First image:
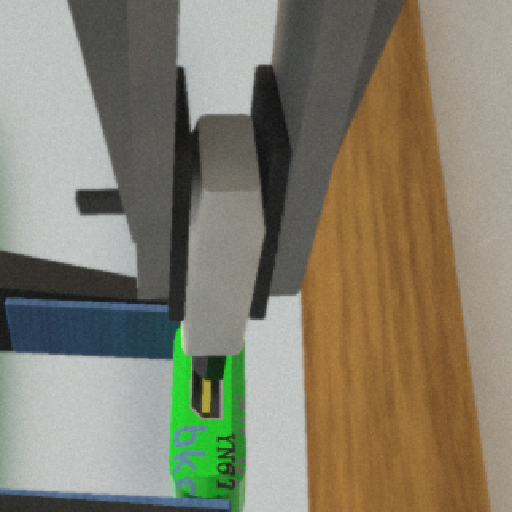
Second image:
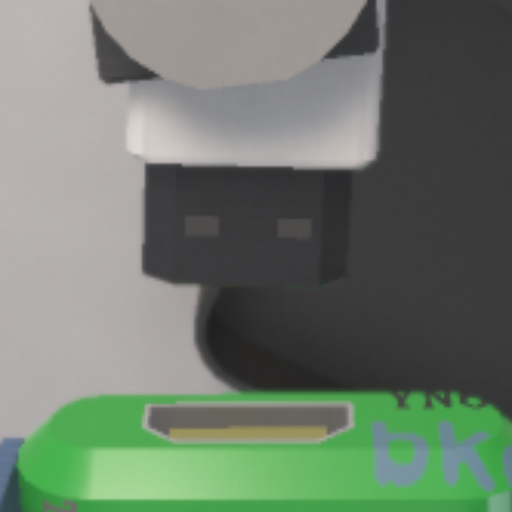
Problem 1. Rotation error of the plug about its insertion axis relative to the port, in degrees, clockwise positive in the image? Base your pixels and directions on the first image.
-4

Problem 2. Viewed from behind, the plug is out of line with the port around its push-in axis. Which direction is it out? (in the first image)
Counterclockwise

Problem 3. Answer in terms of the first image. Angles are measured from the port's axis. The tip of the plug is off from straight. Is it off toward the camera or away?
away

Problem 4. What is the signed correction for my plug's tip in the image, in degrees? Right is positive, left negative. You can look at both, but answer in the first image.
5°
